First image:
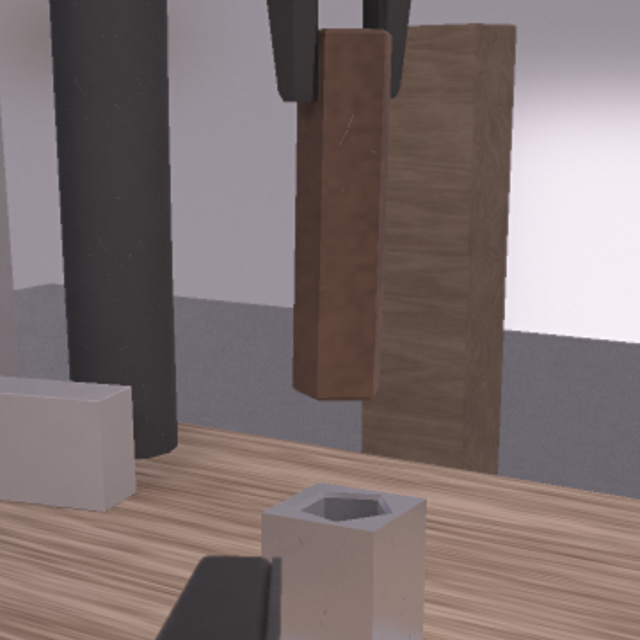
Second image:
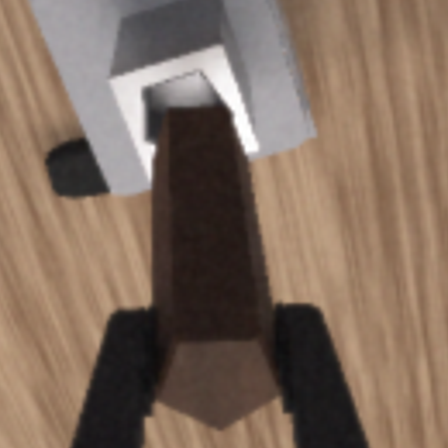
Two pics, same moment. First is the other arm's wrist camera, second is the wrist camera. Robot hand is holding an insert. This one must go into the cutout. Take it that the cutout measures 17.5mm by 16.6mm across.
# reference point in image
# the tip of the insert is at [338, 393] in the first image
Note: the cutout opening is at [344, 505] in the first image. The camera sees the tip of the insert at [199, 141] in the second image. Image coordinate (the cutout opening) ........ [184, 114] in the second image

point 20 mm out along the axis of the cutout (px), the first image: [345, 405]
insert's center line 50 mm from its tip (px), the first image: [345, 123]
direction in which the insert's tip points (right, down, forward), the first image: [-0.01, 0.96, 0.29]
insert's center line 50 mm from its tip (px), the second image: [212, 307]
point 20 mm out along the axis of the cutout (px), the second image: [183, 162]
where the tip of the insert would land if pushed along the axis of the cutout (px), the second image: [198, 92]
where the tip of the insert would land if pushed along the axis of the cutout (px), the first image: [338, 497]
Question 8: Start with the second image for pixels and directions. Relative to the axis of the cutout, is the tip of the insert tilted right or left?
left
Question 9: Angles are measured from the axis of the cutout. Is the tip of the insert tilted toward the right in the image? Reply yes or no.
no
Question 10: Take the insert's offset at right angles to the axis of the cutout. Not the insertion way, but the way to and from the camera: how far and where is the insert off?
4.8 mm too close to the camera
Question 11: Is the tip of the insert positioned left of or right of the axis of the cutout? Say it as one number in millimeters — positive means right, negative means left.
+2.8
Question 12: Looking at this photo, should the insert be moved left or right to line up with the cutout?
It should be moved left.
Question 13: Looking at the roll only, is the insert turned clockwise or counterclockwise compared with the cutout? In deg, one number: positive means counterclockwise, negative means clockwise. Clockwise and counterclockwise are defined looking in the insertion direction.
-17
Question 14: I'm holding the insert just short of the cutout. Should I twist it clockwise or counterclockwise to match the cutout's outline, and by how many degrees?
Counterclockwise, 17 degrees.
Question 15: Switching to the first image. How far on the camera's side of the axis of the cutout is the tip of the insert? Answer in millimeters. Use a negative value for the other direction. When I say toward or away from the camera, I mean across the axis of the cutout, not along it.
-5.4
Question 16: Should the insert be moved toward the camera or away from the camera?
toward the camera
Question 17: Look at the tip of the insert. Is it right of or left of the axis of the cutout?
left
